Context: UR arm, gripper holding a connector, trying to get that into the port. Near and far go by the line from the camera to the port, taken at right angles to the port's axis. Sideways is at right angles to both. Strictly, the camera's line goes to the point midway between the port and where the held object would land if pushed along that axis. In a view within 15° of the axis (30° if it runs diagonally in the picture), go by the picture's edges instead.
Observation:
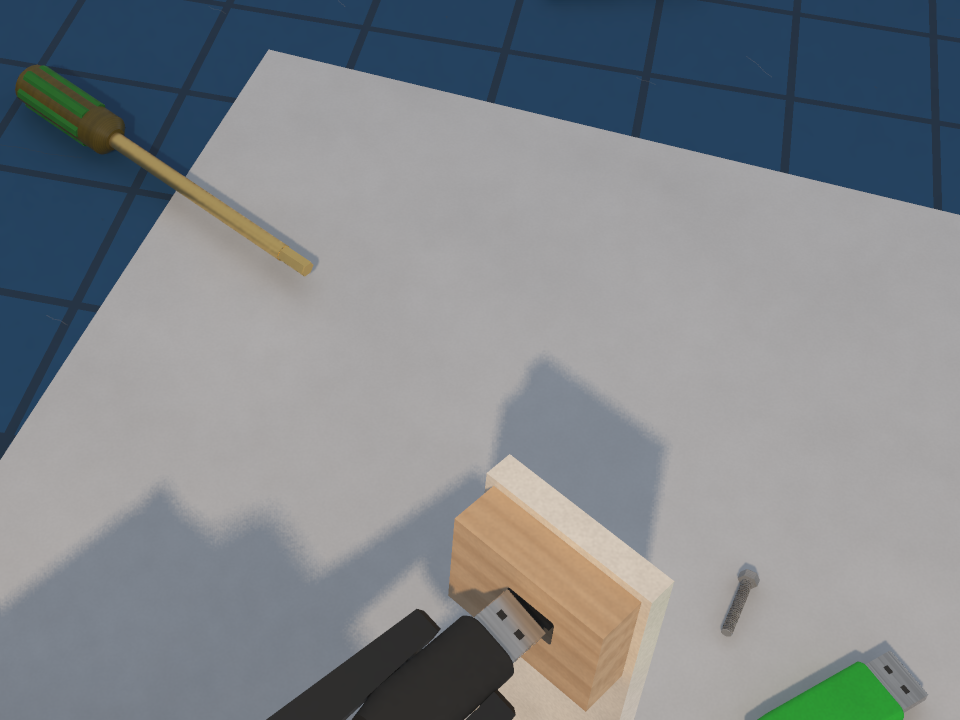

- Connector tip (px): (521, 616)
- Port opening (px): (529, 616)
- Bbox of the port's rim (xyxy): [504, 586, 554, 645]
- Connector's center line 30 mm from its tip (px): (409, 713)
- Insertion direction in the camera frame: [0.68, -0.52, 0.51]
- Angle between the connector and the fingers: 5°
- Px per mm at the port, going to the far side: 2.3
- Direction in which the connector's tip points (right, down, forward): [0.68, -0.49, 0.54]
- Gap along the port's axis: 1.2 mm
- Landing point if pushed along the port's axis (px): (525, 612)

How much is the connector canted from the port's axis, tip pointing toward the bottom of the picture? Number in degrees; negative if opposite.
1

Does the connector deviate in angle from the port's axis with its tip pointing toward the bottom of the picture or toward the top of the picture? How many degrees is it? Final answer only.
Down, 1°

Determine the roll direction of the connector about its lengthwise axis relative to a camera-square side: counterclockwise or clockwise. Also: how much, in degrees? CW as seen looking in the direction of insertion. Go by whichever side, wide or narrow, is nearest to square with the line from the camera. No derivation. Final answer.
Counterclockwise, 3°

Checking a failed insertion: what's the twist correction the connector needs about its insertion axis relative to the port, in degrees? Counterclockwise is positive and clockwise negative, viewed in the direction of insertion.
17°

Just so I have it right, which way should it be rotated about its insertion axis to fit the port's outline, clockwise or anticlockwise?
Anticlockwise

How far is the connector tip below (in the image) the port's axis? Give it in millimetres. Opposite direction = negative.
-1.0
